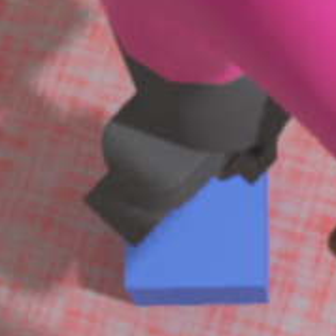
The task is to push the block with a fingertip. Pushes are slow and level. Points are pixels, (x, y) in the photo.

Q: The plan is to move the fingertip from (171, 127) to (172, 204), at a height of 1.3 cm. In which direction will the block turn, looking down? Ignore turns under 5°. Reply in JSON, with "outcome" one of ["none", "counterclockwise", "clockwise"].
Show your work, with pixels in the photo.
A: In the photo, it goes mostly down.
The center of mass is at (198, 227). Projected to the push's height, it's at (200, 231).
The push's line passes left of the center of mass.
Pushing down, left of the center of mass, turns it counterclockwise.
Answer: {"outcome": "counterclockwise"}
